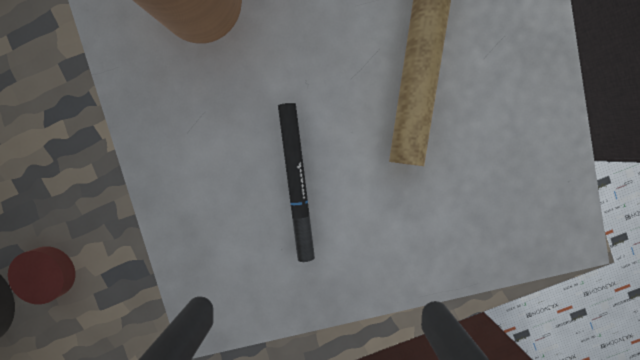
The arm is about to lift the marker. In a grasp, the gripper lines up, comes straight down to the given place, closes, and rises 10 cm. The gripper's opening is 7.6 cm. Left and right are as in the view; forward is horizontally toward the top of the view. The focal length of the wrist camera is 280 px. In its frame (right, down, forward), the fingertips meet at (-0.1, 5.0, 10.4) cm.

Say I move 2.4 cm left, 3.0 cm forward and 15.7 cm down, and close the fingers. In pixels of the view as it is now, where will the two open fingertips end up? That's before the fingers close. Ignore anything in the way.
(251, 184) and (334, 185)

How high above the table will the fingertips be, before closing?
0.2 cm

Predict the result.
It's held firmly, and lifts cleanly.

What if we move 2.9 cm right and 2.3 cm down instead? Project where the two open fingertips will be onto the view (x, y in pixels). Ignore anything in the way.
(298, 283) and (466, 287)

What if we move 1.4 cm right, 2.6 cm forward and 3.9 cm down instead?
(270, 219) and (421, 222)

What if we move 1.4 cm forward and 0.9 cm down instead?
(222, 265) and (413, 268)

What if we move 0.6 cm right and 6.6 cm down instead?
(266, 250) and (391, 252)

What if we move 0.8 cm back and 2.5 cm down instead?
(236, 298) and (400, 302)

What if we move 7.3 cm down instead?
(258, 246) and (379, 248)
